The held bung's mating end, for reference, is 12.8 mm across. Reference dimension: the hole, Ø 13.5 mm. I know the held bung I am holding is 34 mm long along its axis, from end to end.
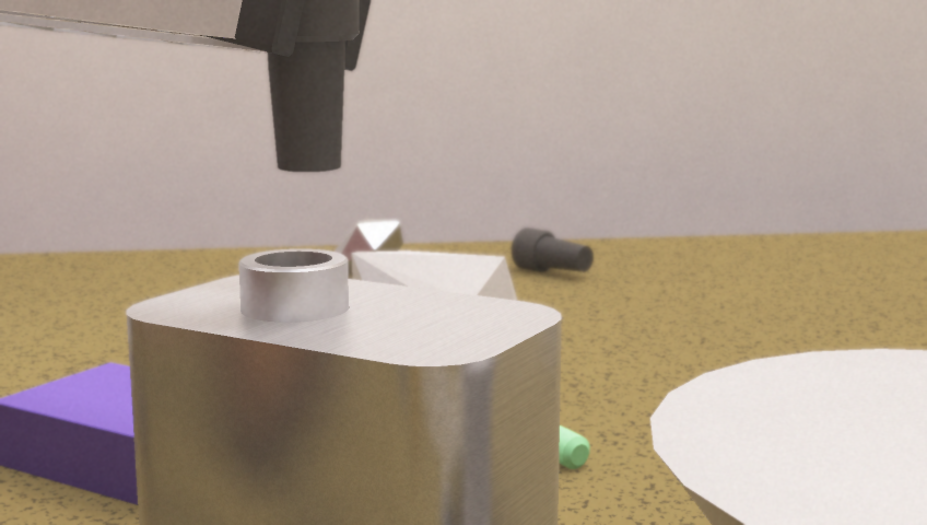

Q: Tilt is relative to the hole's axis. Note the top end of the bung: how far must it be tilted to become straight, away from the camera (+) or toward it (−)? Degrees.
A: 2°
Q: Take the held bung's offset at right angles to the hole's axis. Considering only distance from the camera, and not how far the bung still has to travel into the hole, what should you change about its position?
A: Move it farther from the camera
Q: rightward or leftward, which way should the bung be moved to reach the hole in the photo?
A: leftward
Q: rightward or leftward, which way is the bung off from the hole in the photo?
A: rightward
